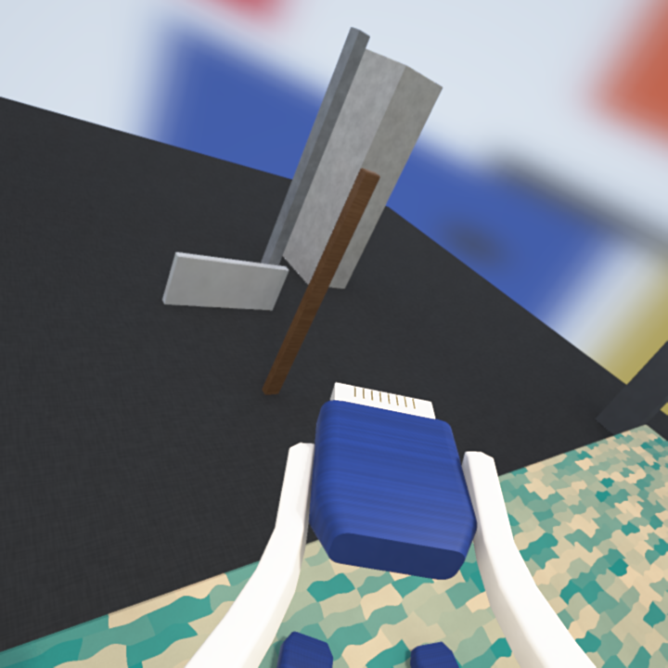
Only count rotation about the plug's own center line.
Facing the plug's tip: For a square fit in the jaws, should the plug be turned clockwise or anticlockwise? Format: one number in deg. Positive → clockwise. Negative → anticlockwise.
+13.3

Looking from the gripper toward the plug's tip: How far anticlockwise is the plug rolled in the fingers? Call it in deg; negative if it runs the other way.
-13.3

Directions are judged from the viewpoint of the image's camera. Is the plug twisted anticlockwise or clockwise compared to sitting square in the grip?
Clockwise

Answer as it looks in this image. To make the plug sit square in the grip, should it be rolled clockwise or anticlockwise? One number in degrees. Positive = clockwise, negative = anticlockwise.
-13.3
